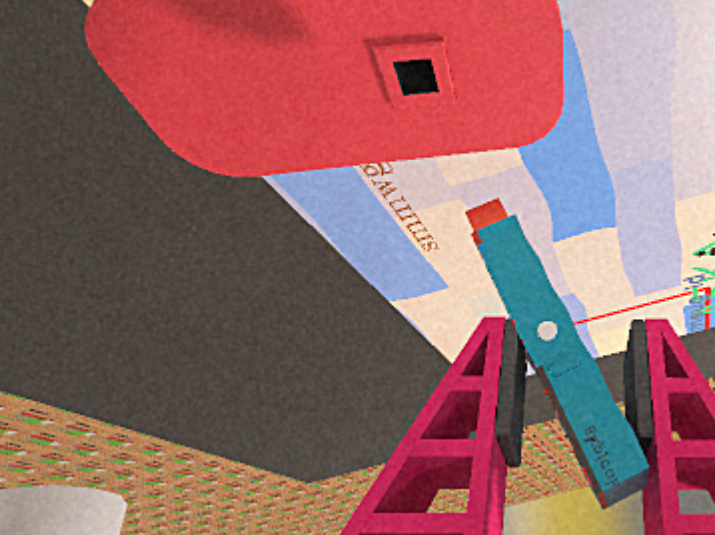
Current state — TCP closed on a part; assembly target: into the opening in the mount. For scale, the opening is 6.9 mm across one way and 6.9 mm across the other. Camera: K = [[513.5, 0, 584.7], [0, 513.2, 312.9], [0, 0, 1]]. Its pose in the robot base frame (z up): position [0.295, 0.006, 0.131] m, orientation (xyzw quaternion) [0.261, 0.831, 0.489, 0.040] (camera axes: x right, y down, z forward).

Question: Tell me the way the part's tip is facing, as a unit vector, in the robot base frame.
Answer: [0.22, -0.14, -0.97]
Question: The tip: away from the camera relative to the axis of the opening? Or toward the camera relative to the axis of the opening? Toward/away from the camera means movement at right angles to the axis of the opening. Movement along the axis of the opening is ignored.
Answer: away
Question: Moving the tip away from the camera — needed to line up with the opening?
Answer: no
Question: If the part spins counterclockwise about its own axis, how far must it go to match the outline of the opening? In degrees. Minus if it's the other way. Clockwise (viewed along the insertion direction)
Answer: -7
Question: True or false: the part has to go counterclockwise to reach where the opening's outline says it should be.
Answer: False.
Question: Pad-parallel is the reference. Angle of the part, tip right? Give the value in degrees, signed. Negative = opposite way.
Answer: -26
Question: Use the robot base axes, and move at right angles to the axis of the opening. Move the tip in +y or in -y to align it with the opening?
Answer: -y
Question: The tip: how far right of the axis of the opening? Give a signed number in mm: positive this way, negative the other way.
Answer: 10.9
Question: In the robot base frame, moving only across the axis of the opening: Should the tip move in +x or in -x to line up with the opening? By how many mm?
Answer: 2.2 mm +x
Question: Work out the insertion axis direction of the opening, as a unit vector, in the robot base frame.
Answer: [0.00, 0.00, -1.00]
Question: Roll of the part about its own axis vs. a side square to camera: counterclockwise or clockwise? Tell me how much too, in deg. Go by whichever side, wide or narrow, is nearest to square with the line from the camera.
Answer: 3 degrees clockwise
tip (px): (485, 215)
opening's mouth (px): (416, 77)
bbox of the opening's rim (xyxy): [393, 59, 438, 95]
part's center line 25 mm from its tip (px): (537, 318)
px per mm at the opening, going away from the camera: 4.8
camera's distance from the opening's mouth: 11.5 cm
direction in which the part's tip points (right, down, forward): [-0.43, -0.77, 0.46]
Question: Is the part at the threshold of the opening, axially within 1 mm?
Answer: no
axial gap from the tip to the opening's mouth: 27.0 mm
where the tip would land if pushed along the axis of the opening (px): (475, 124)
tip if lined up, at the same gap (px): (419, 173)
